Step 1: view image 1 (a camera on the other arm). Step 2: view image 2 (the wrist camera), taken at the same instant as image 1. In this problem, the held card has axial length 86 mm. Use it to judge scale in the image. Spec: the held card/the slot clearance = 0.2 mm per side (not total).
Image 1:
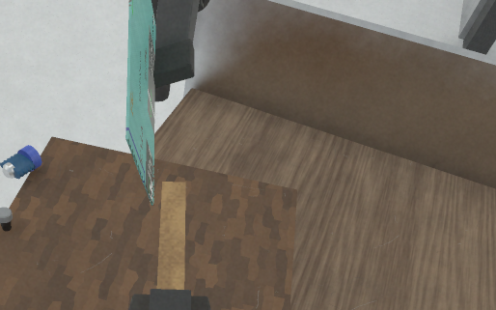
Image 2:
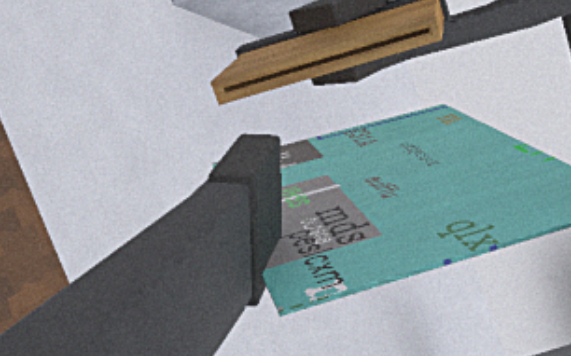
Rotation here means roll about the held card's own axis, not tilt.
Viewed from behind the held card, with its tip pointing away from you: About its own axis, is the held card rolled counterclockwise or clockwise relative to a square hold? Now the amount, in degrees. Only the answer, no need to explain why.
counterclockwise, 13°

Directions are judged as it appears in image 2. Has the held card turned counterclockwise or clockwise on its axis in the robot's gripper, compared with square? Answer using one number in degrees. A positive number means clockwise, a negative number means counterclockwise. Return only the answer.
-13
